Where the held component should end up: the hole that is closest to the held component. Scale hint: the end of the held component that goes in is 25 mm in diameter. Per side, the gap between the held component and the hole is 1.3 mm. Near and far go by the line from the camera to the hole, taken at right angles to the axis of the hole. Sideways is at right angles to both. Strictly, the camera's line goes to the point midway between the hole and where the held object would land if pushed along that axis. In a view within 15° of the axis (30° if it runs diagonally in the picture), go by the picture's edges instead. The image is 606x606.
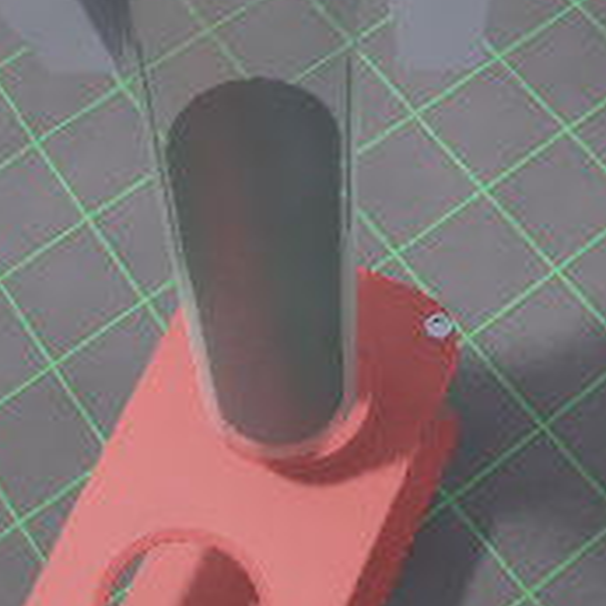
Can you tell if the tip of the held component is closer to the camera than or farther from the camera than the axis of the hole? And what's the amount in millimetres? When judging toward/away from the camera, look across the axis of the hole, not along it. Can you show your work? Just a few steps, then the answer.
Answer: Bottom at x=279, y=391, hole at x=293, y=386
Gap along the axis ≈ 15.1 mm
Pushed straight in, it lands at x=289, y=416
Its miss has a component of 26.1 px closer to the camera
Scale that way ≈ 5.41 px/mm
Offset = 26.1 / 5.41 = 4.8 mm
=> Closer, 4.8 mm
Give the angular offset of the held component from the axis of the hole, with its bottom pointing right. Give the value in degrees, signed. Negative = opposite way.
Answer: -7
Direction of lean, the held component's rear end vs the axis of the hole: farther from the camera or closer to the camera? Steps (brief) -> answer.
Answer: Bottom at x=279, y=391
50 mm back along its center line: x=260, y=224
If it were straight, that would be at x=230, y=274
The difference has a component of 38.8 px farther from the camera
At about 7.04 px/mm, that's 38.8 / 7.04 = 5.5 mm
Its rear end leans asin(5.5 / 50) = 6° that way, so its bottom points closer to the camera
=> Farther
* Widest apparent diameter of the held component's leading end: 136 px
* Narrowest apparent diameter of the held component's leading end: 122 px
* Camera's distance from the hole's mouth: 22.4 cm
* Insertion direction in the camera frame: [-0.04, 0.48, 0.88]
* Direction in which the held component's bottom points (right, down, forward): [-0.10, 0.60, 0.79]
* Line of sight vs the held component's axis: 26°
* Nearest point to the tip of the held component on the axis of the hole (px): x=283, y=359
